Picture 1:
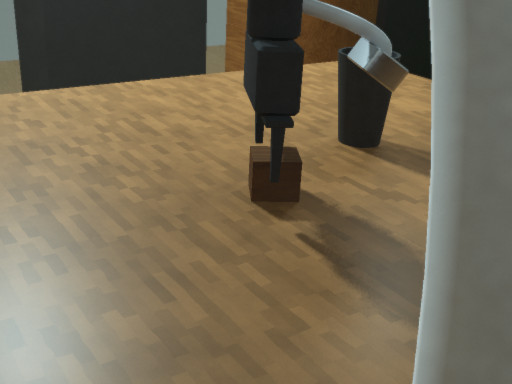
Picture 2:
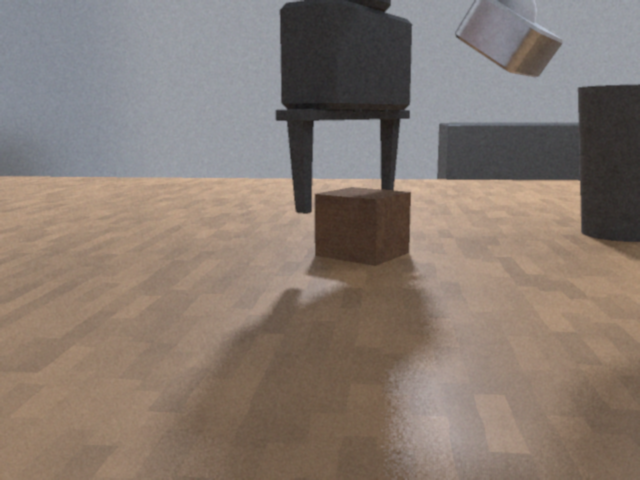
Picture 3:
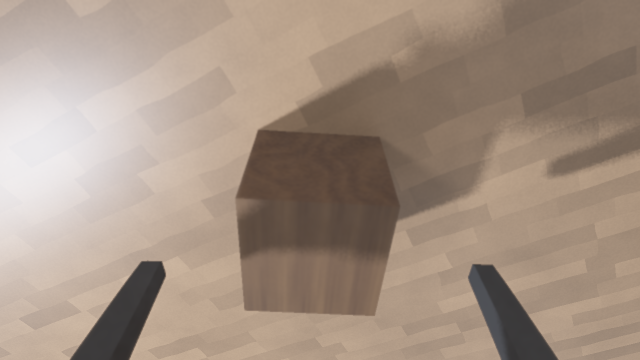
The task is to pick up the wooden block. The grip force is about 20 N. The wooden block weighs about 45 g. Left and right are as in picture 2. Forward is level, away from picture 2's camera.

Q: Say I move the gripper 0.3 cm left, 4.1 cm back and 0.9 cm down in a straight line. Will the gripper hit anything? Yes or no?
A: Yes
